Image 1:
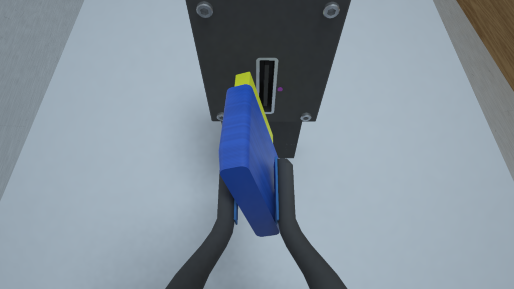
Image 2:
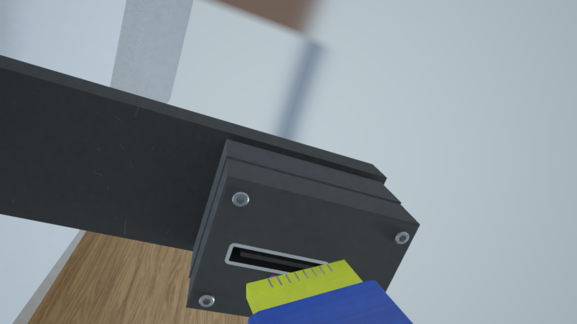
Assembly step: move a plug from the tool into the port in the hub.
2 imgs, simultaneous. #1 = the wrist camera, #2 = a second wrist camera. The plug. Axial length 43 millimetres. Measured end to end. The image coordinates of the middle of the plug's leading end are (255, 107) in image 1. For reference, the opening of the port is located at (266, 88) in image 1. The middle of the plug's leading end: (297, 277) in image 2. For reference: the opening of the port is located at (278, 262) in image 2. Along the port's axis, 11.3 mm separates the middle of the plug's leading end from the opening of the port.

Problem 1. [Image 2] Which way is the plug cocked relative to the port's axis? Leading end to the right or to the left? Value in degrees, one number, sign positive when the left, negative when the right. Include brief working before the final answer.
Leading end at (297, 277)
10 mm back along its center line: (312, 301)
If it were straight, that would be at (304, 301)
The difference has a component of 8.4 px to the right
At about 3.75 px/mm, that's 8.4 / 3.75 = 2.2 mm
Its rear end leans asin(2.2 / 10) = 13° that way, so its leading end points to the left
So: +13
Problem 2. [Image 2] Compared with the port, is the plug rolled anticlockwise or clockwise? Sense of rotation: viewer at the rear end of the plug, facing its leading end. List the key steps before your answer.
Across its leading end, its midline runs from (246, 290) to (343, 265)
Matched to the port, that would run from (248, 276) to (339, 277)
So it's rolled about 17° anticlockwise
So: Anticlockwise
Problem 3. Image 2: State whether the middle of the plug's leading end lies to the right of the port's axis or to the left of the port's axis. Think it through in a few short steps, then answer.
Leading end at (297, 277), port at (278, 262)
Gap along the axis ≈ 11.3 mm
Pushed straight in, it lands at (290, 254)
Its miss has a component of 14.2 px to the right
Scale that way ≈ 3.12 px/mm
Offset = 14.2 / 3.12 = 4.6 mm
So: Right
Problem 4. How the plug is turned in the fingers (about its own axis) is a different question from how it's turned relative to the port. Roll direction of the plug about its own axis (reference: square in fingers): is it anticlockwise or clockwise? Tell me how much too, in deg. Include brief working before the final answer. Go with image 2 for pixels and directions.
Across its leading end, its midline runs from (246, 290) to (343, 265)
Square in the fingers, that would run from (248, 277) to (339, 277)
So it's rolled about 17° anticlockwise
So: 17 degrees anticlockwise
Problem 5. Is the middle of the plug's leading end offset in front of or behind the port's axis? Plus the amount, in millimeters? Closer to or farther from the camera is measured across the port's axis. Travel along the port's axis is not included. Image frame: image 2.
1.9 mm in front
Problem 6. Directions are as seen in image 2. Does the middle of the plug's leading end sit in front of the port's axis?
Yes
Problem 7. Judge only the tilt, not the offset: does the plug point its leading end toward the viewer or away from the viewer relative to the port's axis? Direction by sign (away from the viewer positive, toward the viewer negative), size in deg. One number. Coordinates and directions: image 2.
-7
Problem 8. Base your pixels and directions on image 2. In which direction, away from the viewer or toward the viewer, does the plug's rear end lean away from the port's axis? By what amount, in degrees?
7 degrees away
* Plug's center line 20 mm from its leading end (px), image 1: (254, 145)
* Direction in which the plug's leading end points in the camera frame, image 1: [0.02, -0.71, 0.70]
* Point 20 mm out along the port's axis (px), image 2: (288, 308)
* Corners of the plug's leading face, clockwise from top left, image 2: (246, 283), (344, 259), (342, 272), (245, 297)
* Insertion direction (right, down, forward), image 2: [-0.16, -0.35, 0.93]
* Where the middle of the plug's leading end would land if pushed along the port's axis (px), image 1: (256, 84)
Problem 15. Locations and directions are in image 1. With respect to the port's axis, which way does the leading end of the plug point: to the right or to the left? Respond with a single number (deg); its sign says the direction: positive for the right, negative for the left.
0
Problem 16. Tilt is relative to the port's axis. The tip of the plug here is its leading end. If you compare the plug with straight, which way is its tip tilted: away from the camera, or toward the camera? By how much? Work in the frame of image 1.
Away from the camera, 15 degrees
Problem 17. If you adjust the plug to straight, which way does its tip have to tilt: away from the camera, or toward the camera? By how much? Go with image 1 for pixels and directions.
Toward the camera, 15 degrees
